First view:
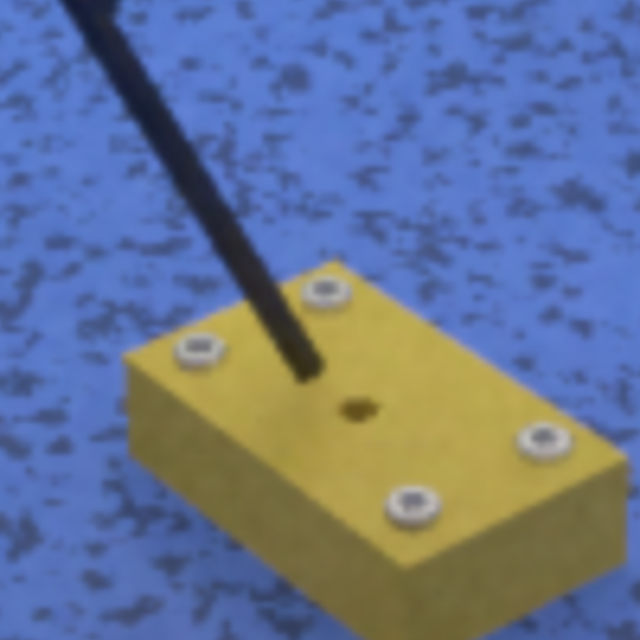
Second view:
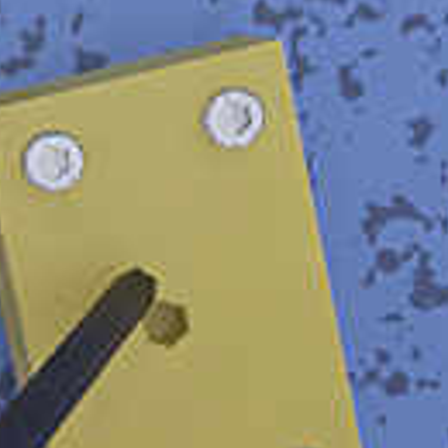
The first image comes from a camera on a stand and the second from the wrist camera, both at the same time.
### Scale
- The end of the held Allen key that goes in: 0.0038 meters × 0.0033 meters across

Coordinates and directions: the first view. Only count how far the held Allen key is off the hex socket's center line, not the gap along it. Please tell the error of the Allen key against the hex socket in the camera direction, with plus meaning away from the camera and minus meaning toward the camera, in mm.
+2.1 mm
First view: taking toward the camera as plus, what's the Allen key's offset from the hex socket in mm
-2.1 mm
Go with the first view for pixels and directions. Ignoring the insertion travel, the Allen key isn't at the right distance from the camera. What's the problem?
It's too far from the camera.
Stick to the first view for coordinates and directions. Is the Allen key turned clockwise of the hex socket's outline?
Yes.
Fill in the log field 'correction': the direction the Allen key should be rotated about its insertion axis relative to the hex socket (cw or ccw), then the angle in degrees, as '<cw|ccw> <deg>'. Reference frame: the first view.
ccw 13
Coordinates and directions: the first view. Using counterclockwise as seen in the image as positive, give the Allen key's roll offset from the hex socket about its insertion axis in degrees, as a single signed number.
-13
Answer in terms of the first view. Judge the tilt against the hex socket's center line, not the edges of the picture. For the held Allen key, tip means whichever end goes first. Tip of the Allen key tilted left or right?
Right
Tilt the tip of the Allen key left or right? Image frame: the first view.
Left
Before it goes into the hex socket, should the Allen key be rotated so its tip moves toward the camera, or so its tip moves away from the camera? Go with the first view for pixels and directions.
It should be rotated so its tip moves toward the camera.
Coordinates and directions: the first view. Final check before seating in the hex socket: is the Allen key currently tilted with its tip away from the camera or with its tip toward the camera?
It is tilted with its tip 18° away from the camera.
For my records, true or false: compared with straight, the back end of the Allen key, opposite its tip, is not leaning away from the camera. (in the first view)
True
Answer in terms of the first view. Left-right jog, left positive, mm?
-4.6 mm
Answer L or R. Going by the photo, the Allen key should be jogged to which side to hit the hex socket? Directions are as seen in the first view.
R
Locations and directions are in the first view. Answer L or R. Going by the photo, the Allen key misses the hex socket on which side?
L
